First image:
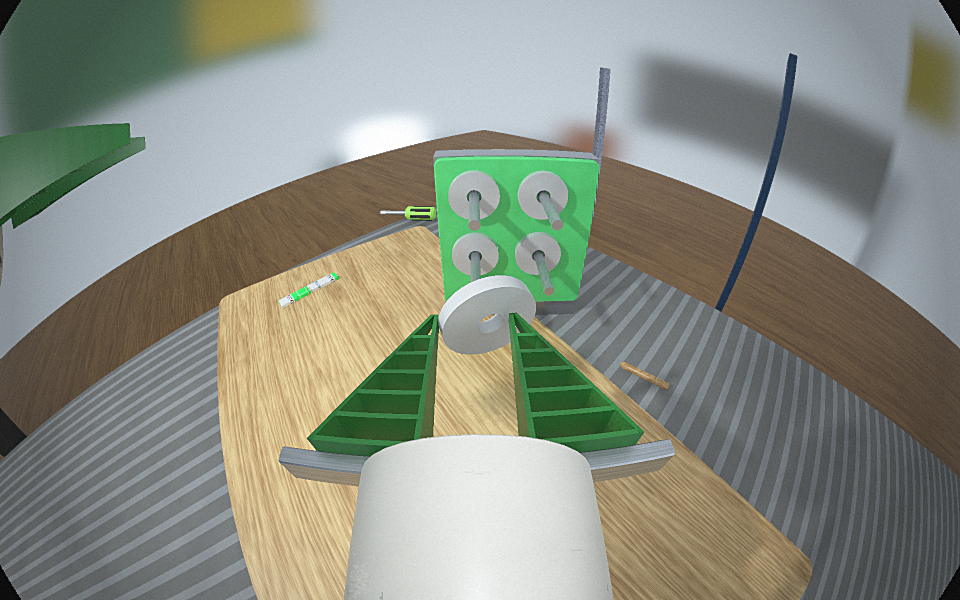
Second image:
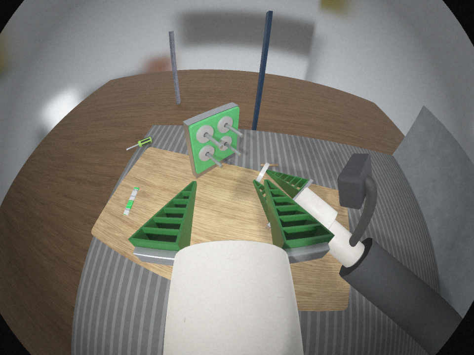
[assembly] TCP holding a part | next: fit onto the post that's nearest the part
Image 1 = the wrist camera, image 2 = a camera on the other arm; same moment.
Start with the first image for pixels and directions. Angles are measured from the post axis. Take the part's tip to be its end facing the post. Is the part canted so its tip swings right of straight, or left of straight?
Left
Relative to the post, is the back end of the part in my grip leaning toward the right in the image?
Yes
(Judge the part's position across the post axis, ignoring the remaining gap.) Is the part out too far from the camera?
No
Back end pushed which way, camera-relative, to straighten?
Toward the camera.
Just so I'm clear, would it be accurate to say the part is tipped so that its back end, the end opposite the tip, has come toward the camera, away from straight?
No
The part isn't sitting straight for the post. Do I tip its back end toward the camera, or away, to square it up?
Toward
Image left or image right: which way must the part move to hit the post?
Image left
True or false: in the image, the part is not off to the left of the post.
True
